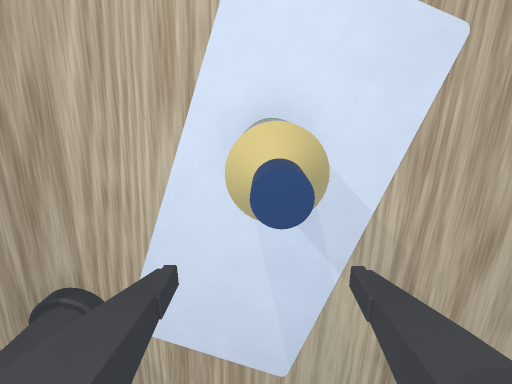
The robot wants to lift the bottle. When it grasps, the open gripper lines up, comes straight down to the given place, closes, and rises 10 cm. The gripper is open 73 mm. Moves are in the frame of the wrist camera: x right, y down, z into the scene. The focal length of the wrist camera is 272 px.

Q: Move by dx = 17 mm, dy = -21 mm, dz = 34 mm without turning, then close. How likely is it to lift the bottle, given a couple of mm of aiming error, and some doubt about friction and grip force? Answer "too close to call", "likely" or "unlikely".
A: unlikely

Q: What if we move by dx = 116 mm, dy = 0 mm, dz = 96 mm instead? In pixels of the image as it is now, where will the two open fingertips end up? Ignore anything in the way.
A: (361, 237) and (456, 237)

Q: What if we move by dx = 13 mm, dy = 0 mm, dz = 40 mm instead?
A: (221, 253) and (349, 254)
